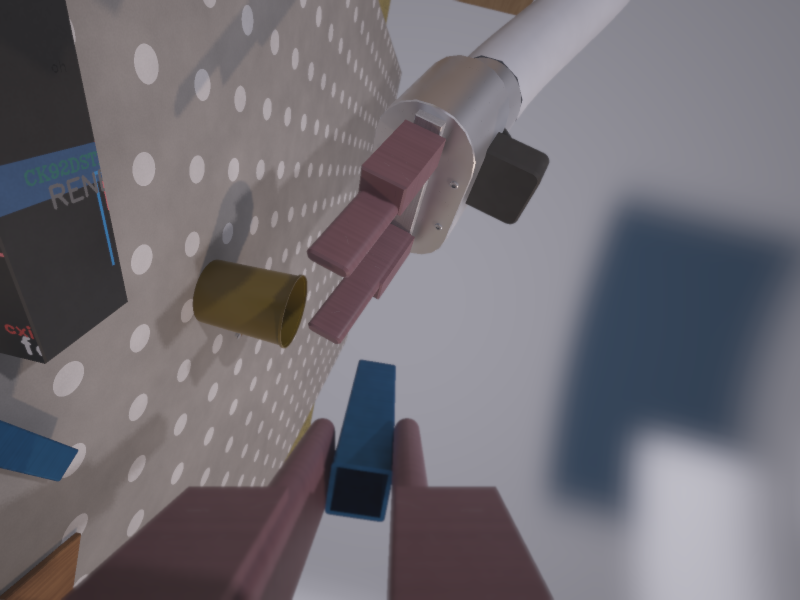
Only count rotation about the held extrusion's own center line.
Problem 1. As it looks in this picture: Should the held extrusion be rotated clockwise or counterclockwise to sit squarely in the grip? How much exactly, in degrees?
10 degrees counterclockwise

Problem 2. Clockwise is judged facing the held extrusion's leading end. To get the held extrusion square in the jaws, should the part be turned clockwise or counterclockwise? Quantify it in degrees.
10 degrees clockwise
